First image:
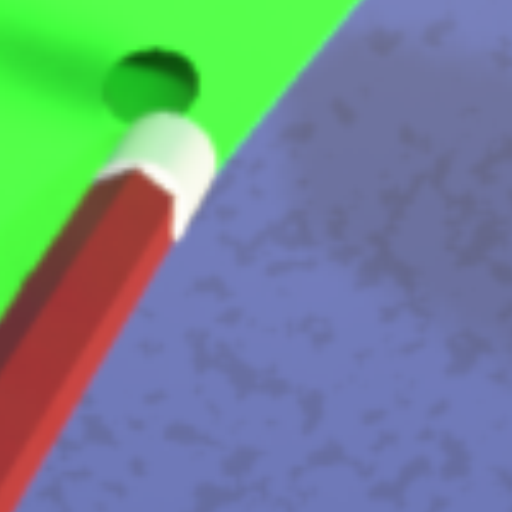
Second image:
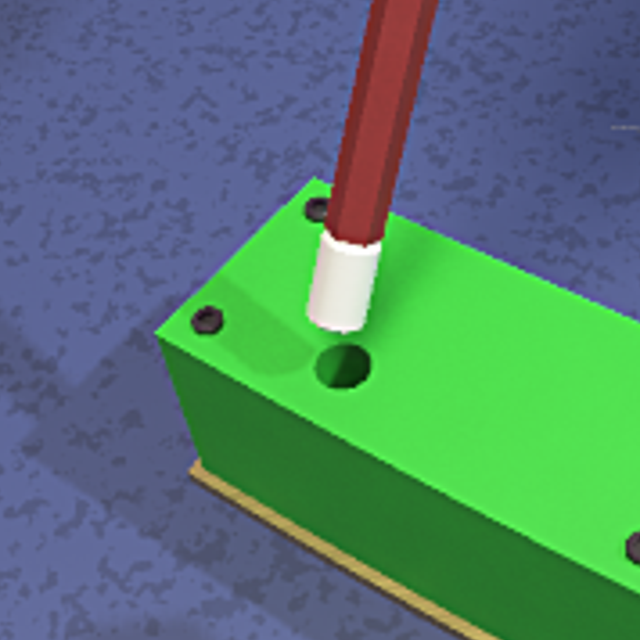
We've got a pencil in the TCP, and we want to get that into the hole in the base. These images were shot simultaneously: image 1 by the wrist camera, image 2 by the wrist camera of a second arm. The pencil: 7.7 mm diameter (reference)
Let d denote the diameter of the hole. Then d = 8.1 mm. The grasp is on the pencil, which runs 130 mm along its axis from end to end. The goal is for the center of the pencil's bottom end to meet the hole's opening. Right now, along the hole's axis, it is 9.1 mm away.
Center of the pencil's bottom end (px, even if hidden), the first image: (169, 155)
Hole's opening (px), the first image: (151, 87)
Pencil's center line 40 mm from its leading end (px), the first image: (45, 348)
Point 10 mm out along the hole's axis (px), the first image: (171, 160)
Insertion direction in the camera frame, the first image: [-0.04, -0.54, 0.84]
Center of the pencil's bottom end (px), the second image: (334, 323)
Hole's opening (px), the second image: (343, 366)
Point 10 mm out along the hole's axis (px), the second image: (334, 318)
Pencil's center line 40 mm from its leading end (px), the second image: (398, 30)
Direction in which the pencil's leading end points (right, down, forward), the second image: [-0.24, 0.90, 0.38]
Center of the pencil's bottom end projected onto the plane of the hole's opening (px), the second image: (342, 366)
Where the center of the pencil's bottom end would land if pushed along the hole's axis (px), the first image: (151, 89)
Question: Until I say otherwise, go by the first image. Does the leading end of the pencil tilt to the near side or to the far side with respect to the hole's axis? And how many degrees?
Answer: Far side, 21°
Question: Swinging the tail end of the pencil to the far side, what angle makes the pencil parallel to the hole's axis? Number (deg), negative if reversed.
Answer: 21
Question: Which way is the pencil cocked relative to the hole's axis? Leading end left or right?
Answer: Right
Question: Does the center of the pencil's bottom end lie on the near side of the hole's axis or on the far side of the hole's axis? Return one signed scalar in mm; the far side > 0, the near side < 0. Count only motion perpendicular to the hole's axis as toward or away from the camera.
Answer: 0.1
